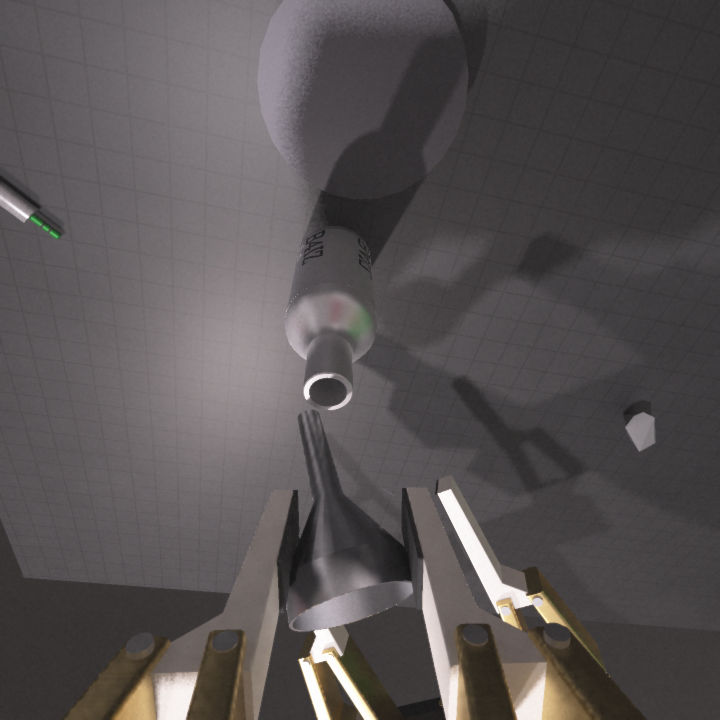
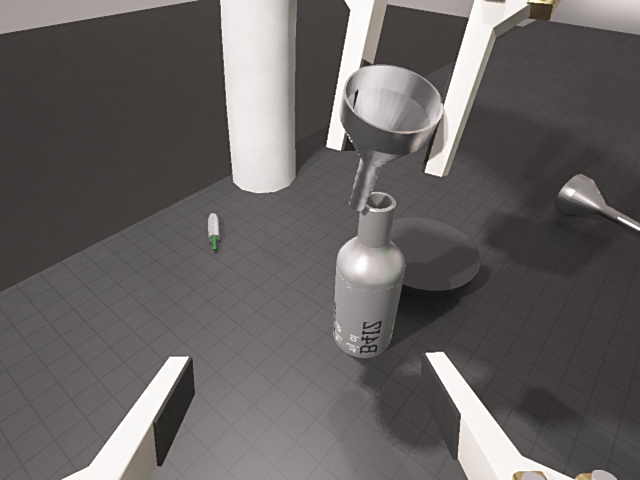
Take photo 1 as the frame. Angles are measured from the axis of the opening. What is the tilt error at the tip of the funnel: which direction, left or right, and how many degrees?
Left, 16°
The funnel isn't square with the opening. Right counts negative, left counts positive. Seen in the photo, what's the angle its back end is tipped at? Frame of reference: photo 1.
-16°
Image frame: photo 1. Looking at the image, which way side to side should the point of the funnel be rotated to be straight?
Right
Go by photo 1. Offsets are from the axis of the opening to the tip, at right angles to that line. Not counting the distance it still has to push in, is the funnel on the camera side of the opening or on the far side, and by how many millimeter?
On the far side, 10.4 mm.
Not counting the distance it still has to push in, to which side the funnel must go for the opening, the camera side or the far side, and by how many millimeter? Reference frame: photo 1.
To the camera side, 10.4 mm.
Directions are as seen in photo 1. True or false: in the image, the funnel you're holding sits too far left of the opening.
True
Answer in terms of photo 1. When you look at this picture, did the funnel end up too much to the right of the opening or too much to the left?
left
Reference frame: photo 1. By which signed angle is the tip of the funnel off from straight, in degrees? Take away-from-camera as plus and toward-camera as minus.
-12°
